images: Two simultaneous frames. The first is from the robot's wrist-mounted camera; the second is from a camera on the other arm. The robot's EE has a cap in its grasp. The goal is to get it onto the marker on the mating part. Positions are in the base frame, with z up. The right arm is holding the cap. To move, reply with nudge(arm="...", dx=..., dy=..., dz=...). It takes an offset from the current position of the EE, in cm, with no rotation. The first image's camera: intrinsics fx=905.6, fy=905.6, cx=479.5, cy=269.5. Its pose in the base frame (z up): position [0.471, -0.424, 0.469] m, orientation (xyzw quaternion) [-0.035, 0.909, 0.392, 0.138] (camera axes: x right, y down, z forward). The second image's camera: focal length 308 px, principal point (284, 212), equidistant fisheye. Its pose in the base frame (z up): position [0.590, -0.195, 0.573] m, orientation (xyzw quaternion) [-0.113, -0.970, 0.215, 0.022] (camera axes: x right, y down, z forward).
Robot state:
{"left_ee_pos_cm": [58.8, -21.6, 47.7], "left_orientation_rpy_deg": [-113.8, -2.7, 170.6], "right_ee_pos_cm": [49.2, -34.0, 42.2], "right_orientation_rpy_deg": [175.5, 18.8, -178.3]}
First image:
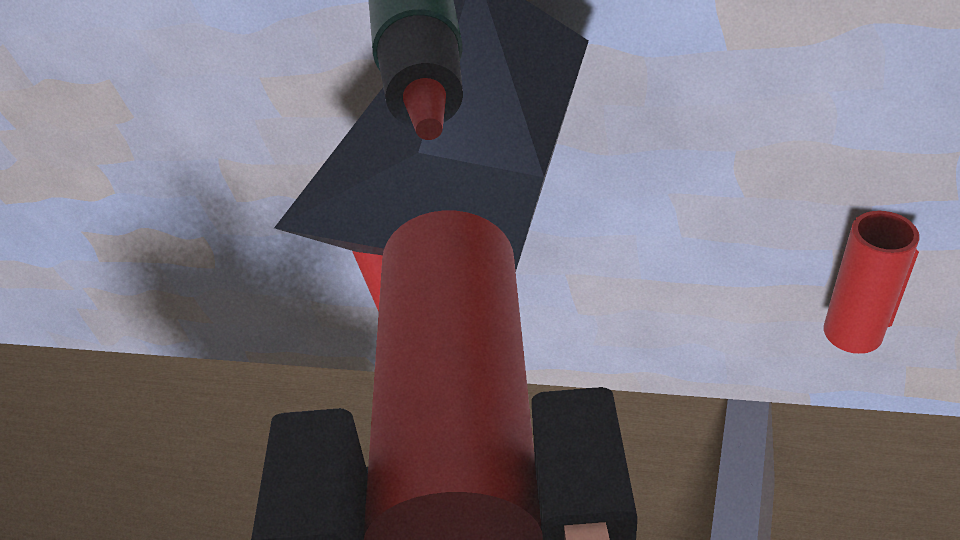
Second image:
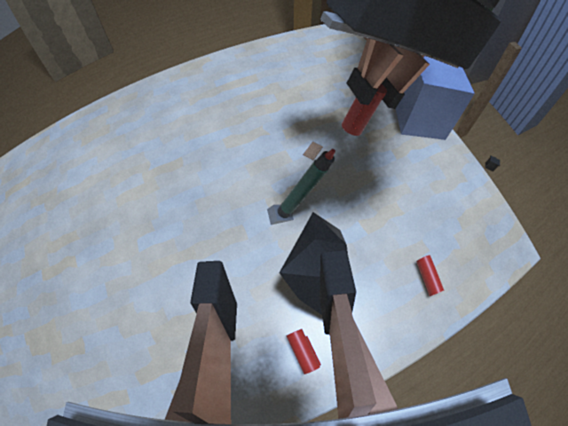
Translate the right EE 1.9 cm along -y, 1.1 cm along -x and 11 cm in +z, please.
nudge(arm="right", dx=-1.1, dy=-1.9, dz=11.0)

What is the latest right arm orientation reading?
[175.5, 18.8, -178.3]
